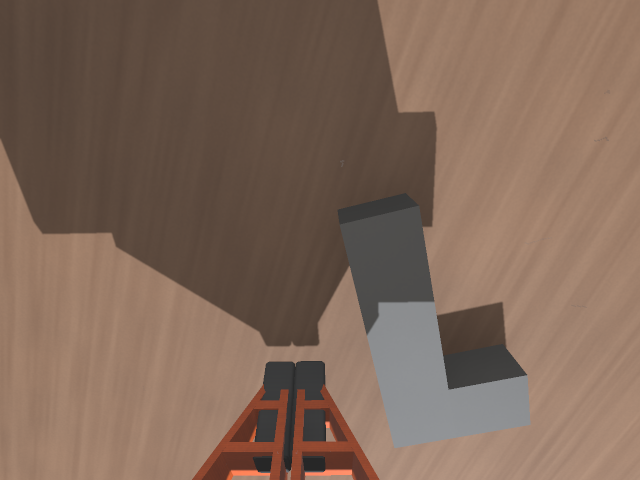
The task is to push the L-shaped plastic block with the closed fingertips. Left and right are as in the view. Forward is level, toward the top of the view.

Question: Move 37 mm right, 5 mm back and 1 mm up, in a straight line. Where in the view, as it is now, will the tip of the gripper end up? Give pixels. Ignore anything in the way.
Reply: (406, 385)

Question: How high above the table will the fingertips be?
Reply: 10 mm

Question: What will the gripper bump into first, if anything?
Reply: The L-shaped plastic block
